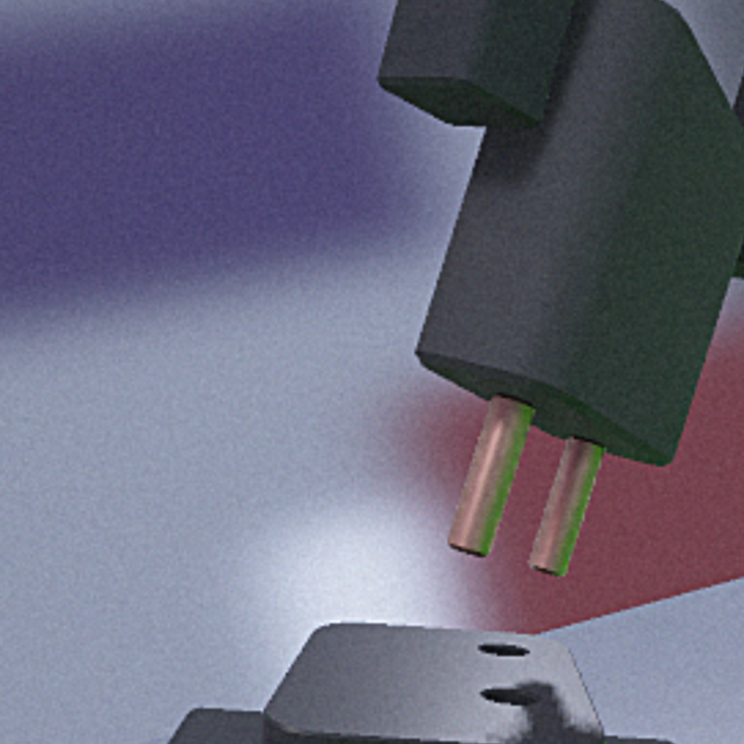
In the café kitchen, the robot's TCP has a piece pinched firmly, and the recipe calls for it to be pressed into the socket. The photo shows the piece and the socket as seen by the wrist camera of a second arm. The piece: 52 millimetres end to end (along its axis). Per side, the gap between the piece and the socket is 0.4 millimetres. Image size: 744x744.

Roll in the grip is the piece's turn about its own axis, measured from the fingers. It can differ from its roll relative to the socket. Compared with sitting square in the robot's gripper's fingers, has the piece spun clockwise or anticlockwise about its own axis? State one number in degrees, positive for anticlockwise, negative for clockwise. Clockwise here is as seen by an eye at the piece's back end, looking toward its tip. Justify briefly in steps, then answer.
Across its tip, its midline runs from [492, 558] to [526, 569]
Square in the fingers, that would run from [495, 558] to [523, 568]
So it's rolled about 15° anticlockwise
So: 15
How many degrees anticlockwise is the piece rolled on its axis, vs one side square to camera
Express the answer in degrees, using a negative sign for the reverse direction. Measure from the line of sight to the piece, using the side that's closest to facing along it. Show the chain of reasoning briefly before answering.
Across its tip, its midline runs from [492, 558] to [526, 569]
Square to the camera, that would run from [489, 557] to [528, 569]
So it's rolled about 26° clockwise
So: -26
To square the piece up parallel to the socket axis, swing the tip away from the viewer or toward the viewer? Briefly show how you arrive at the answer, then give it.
If it were straight, the piece would be seen about 81° from end-on
It's seen about 88° from end-on
Its back end leans 88 - 81 = 7° away from the viewer, so its tip points toward the viewer
So: away
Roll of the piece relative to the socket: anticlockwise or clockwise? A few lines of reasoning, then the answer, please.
Across its tip, its midline runs from [492, 558] to [526, 569]
Matched to the socket, that would run from [489, 557] to [528, 569]
So it's rolled about 31° clockwise
So: clockwise
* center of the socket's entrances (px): [506, 671]
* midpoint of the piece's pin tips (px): [509, 563]
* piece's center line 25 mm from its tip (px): [581, 334]
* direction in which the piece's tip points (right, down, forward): [-0.30, 0.95, 0.00]
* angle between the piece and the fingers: 6°
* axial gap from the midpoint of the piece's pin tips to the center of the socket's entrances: 11.0 mm
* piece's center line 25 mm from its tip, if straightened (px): [529, 320]
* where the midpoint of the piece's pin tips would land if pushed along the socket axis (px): [500, 666]
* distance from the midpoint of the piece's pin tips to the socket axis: 1.9 mm
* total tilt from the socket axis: 14°
